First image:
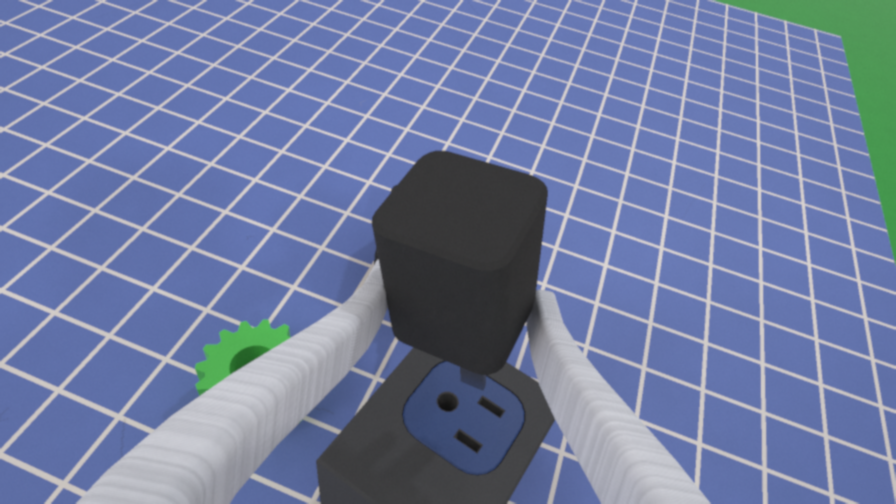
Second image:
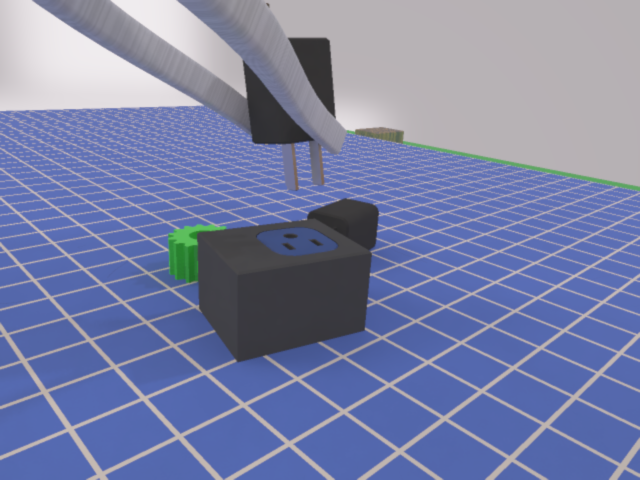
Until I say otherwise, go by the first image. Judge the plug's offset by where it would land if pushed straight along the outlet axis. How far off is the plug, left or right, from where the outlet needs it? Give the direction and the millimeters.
4.3 mm left
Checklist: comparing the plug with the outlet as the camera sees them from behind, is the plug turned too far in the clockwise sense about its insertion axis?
No
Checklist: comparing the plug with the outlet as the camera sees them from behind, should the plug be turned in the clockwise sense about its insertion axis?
Yes
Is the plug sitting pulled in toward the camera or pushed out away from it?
Pushed out away from the camera, 4.2 mm.
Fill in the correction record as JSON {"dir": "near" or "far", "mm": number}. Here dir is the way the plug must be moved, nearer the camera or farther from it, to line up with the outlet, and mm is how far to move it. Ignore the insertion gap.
{"dir": "near", "mm": 4.2}
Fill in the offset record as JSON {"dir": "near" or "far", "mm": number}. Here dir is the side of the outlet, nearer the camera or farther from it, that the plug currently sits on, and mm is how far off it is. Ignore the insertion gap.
{"dir": "far", "mm": 4.2}
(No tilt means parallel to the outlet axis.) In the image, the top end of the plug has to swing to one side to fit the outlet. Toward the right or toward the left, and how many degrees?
Toward the right, 9.4°
